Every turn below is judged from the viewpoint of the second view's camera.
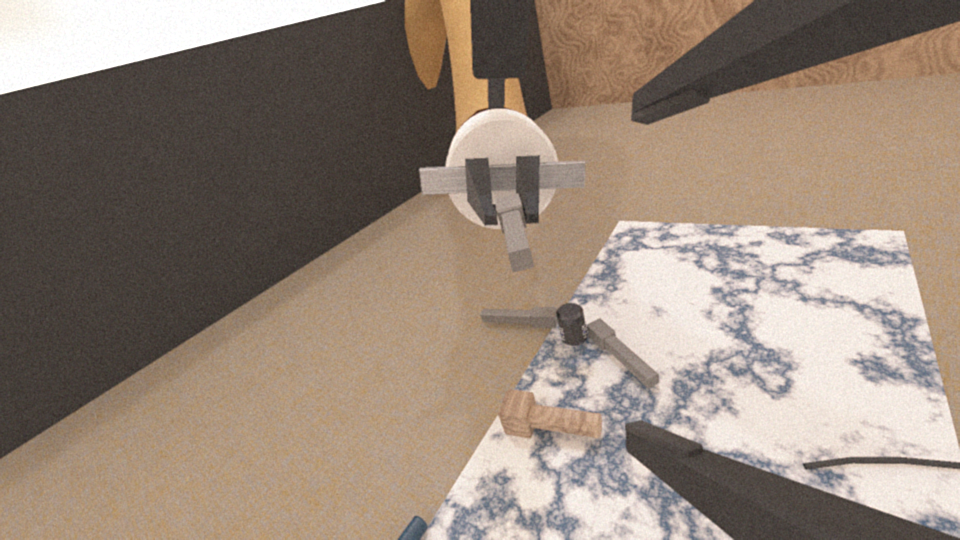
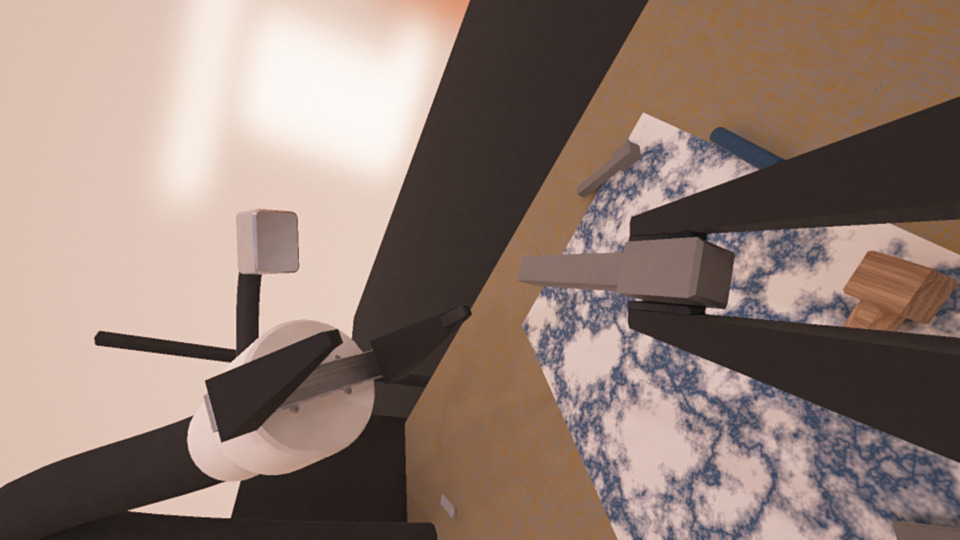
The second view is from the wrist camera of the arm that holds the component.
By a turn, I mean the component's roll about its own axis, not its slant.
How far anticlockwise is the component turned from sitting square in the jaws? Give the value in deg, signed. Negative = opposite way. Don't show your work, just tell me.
-12
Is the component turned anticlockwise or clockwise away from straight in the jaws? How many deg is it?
12° clockwise
